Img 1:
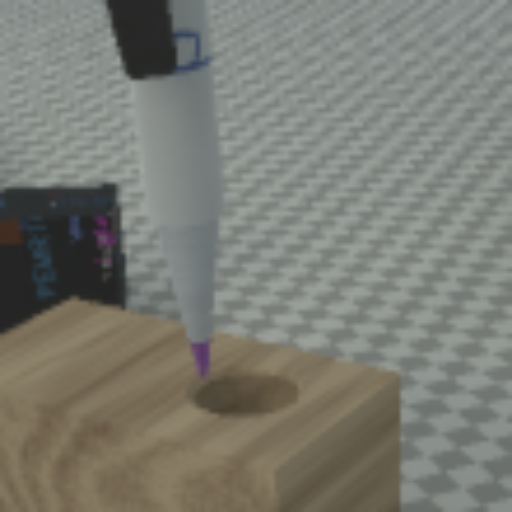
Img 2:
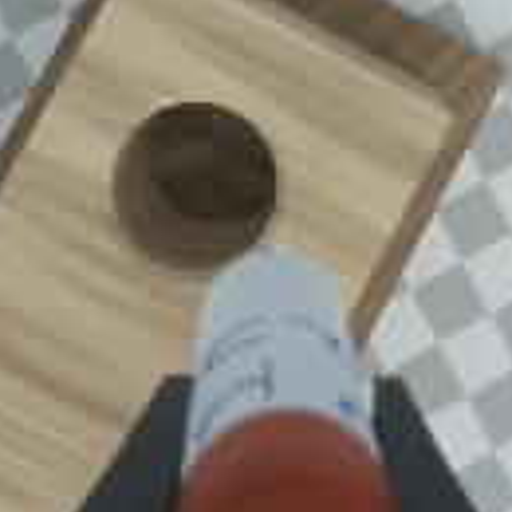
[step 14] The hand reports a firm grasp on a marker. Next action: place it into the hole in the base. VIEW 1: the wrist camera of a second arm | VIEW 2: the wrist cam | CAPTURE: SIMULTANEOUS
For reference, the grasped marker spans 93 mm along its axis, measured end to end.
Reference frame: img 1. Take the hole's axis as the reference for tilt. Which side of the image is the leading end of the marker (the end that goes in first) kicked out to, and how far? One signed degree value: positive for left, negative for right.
-2°

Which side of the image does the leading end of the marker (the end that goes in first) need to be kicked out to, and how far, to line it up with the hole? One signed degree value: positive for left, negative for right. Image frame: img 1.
2°

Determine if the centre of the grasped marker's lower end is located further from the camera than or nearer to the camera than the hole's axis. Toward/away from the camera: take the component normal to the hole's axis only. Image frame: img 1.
Nearer

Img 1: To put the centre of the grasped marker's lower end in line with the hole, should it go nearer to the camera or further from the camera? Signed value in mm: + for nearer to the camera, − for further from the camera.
-8.8

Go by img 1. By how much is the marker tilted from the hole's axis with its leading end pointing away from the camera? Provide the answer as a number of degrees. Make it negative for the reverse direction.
4

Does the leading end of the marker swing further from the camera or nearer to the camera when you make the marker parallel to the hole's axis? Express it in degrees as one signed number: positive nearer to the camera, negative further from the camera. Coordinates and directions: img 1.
4
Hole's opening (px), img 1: (246, 389)
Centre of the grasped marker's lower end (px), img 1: (204, 376)
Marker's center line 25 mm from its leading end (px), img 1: (190, 254)
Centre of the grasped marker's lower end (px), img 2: (267, 252)
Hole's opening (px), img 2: (193, 187)
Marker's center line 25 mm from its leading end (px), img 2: (270, 303)
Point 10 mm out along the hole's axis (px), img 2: (184, 200)
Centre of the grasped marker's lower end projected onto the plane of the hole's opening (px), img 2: (270, 241)
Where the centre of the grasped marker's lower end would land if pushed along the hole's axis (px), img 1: (206, 411)
